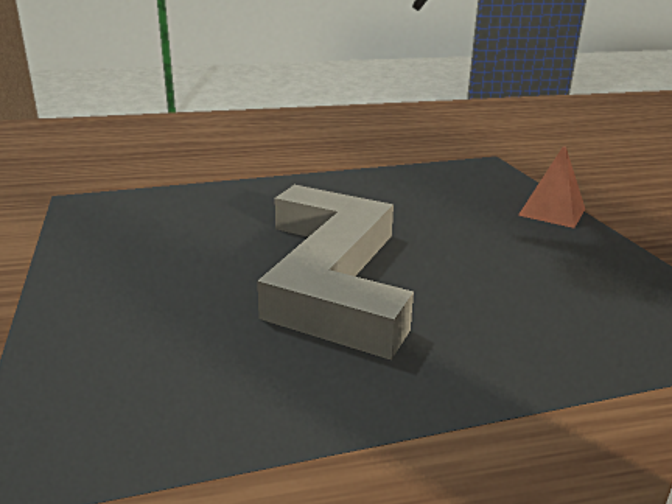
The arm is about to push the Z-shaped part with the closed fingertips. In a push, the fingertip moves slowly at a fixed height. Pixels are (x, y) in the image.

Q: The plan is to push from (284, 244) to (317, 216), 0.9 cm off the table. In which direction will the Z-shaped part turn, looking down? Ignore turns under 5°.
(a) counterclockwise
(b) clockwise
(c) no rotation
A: b
